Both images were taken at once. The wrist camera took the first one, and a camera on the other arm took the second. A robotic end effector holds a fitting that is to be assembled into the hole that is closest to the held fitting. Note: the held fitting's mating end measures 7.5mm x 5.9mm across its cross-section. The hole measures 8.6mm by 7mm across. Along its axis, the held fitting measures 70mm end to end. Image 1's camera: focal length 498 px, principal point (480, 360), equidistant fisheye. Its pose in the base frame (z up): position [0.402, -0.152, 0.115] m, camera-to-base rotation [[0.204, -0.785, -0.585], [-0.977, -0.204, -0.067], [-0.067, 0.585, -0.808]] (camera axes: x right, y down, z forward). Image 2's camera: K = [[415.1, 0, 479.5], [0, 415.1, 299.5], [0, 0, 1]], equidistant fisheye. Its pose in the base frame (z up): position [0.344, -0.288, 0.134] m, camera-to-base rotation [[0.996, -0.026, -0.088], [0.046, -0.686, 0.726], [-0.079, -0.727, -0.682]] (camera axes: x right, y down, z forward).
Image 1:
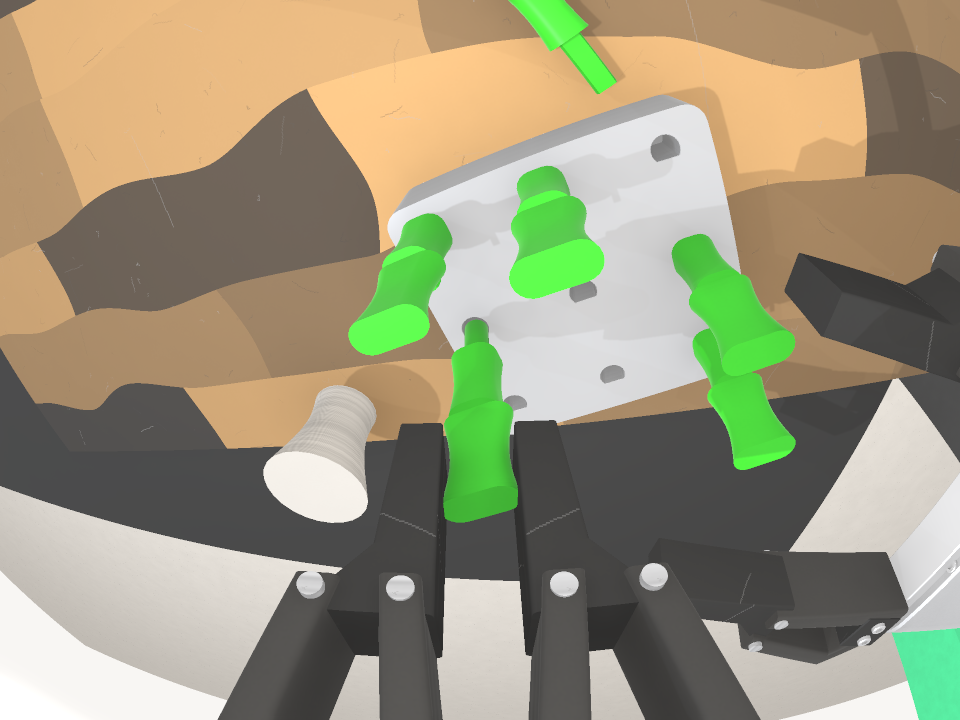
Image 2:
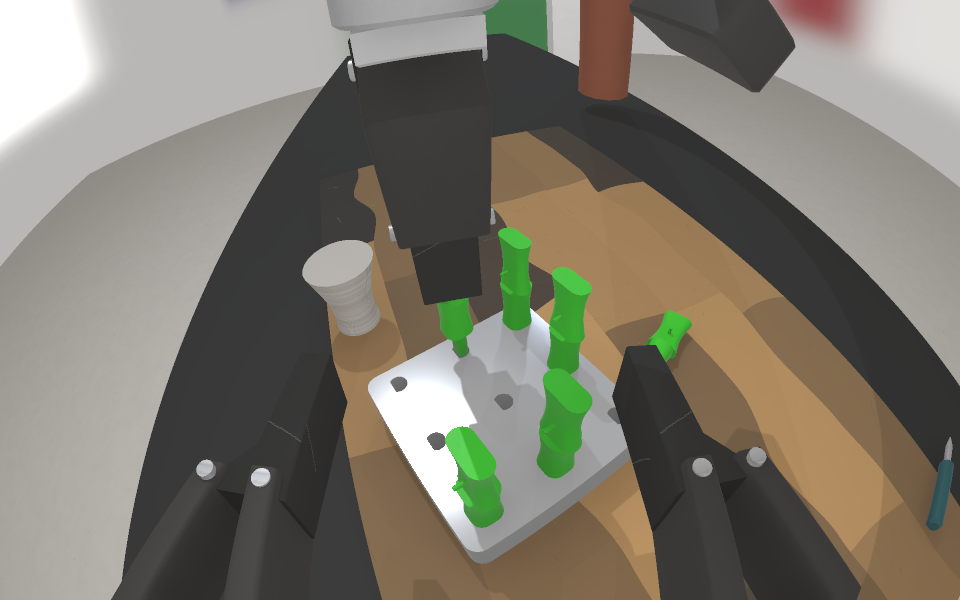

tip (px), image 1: (476, 329)
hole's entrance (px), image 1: (475, 328)
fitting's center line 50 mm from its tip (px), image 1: (478, 440)
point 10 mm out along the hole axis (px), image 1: (472, 346)
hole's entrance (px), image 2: (460, 350)
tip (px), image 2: (460, 350)
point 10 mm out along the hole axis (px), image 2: (457, 337)
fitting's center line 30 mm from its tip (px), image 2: (453, 310)
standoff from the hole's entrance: 0 mm
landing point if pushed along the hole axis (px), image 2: (460, 351)
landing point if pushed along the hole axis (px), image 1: (476, 328)

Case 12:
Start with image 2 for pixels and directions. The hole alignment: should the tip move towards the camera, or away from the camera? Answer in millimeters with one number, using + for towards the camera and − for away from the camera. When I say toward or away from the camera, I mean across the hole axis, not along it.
0

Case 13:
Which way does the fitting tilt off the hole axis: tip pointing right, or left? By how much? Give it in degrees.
0 degrees

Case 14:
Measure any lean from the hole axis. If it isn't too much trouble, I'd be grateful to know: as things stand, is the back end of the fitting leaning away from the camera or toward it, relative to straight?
Toward

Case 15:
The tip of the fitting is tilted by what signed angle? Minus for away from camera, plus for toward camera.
-5°
